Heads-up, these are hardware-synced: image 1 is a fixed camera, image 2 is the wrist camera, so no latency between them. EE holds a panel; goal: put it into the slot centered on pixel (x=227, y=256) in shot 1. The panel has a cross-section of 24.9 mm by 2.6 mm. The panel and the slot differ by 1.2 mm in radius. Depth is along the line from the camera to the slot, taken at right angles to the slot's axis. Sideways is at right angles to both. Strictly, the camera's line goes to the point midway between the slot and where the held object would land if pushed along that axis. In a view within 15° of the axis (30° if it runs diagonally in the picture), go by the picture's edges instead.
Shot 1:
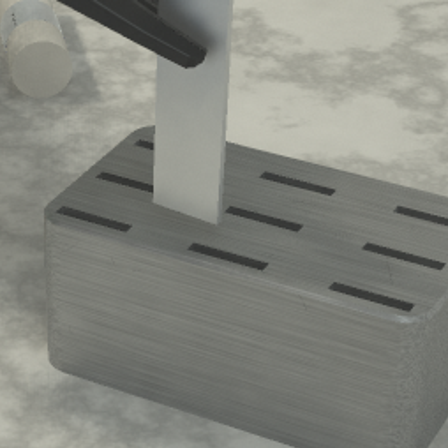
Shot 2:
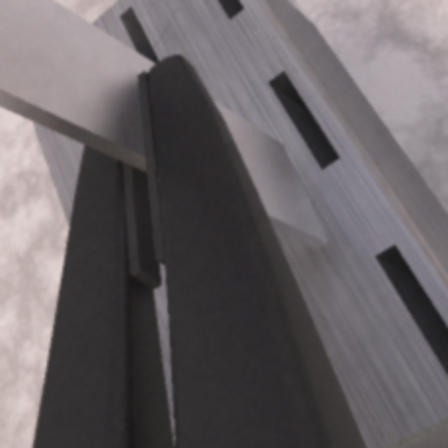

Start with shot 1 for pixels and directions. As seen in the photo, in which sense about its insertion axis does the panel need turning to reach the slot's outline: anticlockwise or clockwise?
anticlockwise
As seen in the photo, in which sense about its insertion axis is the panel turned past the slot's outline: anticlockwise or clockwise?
clockwise
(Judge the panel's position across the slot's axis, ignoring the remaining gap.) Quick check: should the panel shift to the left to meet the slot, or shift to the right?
It should shift to the right.
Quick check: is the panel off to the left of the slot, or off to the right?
It's off to the left.
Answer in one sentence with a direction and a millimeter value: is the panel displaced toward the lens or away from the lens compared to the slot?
It is displaced 15.1 mm away from the lens.
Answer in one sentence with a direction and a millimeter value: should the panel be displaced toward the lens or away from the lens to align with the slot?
It should be displaced 15.1 mm toward the lens.
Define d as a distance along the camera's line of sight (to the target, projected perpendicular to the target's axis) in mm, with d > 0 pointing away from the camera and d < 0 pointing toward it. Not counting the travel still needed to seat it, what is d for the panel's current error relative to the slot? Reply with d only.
15.1
